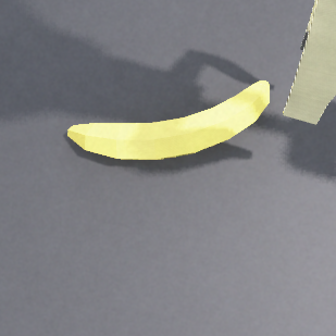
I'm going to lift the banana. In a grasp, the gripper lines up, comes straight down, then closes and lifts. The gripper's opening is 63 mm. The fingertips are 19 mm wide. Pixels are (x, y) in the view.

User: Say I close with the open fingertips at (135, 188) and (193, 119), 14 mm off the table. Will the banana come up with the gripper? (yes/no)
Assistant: no
